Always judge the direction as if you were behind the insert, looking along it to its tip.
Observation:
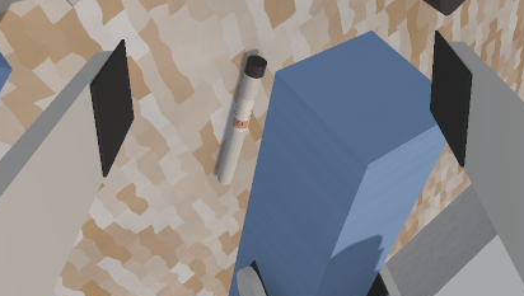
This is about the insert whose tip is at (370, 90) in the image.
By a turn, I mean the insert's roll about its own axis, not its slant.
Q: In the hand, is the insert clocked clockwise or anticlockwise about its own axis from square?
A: clockwise
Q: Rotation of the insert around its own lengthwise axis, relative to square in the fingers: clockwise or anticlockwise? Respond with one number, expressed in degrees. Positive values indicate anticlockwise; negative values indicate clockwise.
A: -13
